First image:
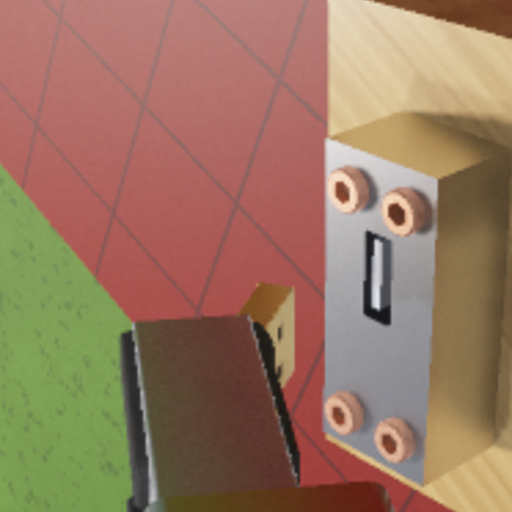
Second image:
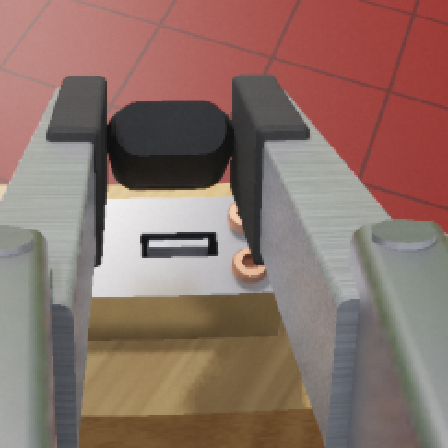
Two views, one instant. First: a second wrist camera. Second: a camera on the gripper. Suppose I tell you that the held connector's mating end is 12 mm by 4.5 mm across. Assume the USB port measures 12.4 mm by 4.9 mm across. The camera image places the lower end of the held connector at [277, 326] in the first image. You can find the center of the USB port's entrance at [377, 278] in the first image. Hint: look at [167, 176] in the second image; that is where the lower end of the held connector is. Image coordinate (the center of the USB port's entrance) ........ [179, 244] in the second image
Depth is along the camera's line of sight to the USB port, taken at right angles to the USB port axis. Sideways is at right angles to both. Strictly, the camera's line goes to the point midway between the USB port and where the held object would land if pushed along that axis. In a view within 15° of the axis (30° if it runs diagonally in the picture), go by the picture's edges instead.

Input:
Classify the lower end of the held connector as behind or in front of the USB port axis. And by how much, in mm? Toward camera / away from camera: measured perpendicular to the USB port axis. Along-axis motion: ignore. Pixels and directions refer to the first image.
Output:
behind, 3 mm
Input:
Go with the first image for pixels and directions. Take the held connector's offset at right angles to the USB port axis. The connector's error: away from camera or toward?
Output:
Away from the camera.
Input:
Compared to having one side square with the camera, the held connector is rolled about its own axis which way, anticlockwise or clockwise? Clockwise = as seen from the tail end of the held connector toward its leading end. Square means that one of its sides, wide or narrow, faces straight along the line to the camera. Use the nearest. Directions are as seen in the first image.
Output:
anticlockwise
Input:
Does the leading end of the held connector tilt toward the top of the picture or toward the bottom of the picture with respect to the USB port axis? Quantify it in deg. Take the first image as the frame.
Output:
up, 18°
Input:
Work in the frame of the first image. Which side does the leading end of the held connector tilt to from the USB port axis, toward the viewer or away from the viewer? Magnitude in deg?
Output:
away, 23°
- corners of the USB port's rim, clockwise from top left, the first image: [364, 229], [392, 240], [390, 328], [363, 315]
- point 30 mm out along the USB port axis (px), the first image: [196, 358]
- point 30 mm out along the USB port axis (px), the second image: [185, 122]
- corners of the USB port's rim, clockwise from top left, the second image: [140, 233], [216, 231], [218, 256], [140, 258]
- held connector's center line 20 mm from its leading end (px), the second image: [169, 151]
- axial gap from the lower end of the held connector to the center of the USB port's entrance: 15 mm
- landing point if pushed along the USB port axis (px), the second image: [165, 233]
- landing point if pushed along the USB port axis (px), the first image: [364, 287]
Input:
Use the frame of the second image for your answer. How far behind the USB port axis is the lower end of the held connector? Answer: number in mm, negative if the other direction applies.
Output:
2
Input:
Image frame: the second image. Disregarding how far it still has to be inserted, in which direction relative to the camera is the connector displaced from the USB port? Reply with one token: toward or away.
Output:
away
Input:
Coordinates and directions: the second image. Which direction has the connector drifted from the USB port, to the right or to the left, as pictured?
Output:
It has drifted to the left.
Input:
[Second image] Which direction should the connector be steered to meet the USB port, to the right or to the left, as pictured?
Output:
It should be steered to the right.
